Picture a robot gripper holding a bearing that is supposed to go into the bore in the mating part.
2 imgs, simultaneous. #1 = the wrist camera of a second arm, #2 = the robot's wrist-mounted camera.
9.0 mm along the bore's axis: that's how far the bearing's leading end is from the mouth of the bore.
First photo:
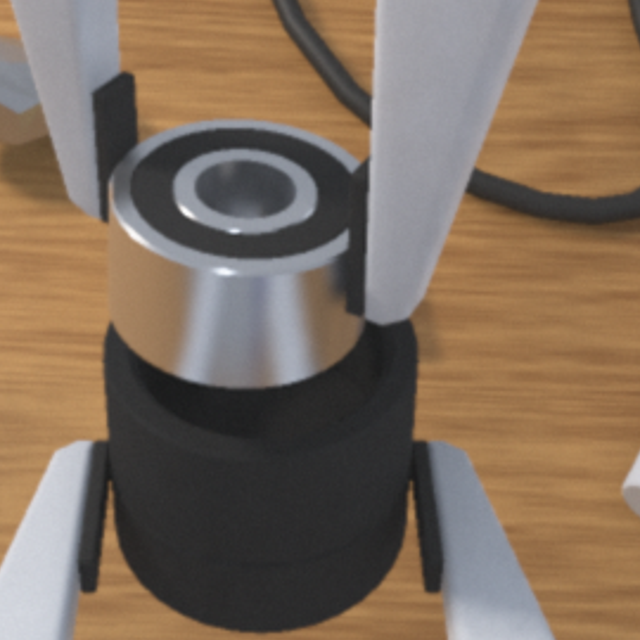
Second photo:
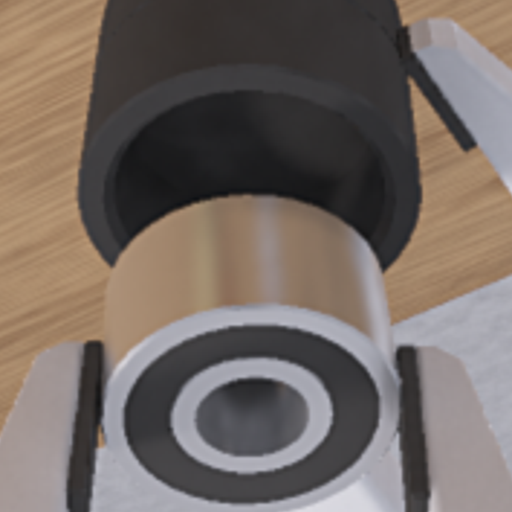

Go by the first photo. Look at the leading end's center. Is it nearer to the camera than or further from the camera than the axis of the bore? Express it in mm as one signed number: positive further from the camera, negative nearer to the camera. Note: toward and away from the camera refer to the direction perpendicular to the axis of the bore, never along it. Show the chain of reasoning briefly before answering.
The first photo: leading end at (237, 296), bore at (260, 339)
The second photo: leading end at (245, 302), bore at (249, 202)
Let g be the gap along the axis, d the offset away from the first photo's camera, and s the offset to the right in the first photo
s ≈ -2.5 mm
In the first photo it looks 4.5 mm out along the axis: 0.76 g + 0.65 d + 0.01 s = 4.5
In the second photo it looks 9.4 mm out along the axis: 0.7 g - 0.61 d - 0.37 s = 9.4
Solving: g = 9.0 mm, d = -3.6 mm
Final answer: -3.6
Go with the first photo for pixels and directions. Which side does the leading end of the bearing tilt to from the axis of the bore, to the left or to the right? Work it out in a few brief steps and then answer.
Leading end at (237, 296)
10 mm back along its center line: (243, 217)
If it were straight, that would be at (236, 217)
The difference has a component of 6.5 px to the right
At about 9.85 px/mm, that's 6.5 / 9.85 = 0.7 mm
Its rear end leans asin(0.7 / 10) = 4° that way, so its leading end points to the left
Final answer: Left
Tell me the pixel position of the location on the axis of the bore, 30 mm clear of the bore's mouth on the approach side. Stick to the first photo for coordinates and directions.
(260, 105)
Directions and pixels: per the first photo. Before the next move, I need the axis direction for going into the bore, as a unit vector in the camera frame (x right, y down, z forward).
[0.00, 0.89, 0.45]
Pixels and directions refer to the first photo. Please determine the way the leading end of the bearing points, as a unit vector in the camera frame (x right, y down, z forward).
[-0.07, 0.89, 0.45]
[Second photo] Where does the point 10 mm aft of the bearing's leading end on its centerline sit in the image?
(250, 385)
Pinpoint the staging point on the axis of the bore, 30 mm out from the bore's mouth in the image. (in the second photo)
(245, 461)
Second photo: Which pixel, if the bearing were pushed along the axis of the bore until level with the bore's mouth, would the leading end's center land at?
(246, 233)
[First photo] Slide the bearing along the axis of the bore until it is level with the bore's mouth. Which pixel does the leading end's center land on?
(238, 362)
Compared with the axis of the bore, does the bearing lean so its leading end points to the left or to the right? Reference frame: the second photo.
Left
